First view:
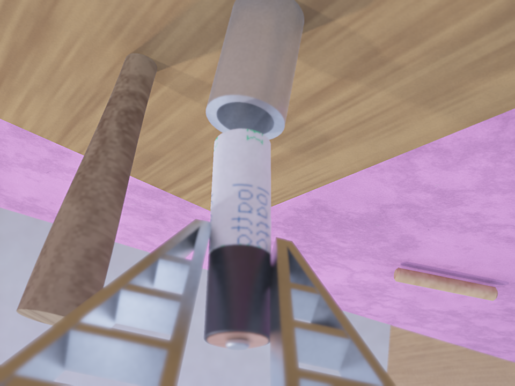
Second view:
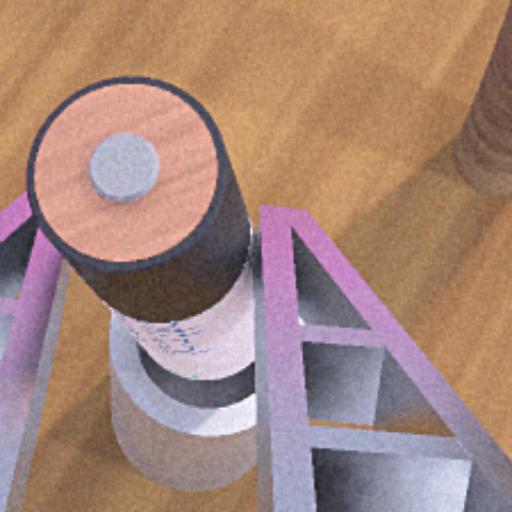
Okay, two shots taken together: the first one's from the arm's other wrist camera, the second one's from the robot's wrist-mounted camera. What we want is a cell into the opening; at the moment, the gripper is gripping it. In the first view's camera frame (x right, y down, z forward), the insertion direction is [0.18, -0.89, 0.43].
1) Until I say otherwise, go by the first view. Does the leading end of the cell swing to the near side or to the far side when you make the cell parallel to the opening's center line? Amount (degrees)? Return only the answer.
near side, 5°

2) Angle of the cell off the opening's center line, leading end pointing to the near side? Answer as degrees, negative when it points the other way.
-5

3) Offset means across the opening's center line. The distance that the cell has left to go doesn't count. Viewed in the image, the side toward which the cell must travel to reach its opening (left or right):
Left

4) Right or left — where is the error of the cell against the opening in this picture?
Right

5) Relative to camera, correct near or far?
Near

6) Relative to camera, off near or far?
Far

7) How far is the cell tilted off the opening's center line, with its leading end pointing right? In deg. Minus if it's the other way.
-9

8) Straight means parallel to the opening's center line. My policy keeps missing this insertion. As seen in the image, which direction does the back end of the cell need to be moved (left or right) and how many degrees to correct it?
Left, 9 degrees

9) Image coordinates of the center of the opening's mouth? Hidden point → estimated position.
(245, 119)

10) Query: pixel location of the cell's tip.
(242, 144)

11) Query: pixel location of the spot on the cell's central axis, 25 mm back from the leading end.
(240, 233)

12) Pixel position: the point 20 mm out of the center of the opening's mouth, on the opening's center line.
(229, 187)

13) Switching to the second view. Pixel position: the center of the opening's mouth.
(208, 335)

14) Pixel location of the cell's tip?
(205, 309)

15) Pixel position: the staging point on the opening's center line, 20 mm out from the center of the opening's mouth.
(220, 280)

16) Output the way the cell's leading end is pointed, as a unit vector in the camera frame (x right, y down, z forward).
[0.11, 0.32, 0.94]

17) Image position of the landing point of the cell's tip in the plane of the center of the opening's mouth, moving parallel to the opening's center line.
(202, 326)

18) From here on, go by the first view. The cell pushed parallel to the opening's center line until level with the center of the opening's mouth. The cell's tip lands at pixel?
(247, 122)

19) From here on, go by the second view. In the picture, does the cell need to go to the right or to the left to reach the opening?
It needs to go to the right.

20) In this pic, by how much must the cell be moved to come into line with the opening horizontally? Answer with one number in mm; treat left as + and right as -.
-0.7 mm
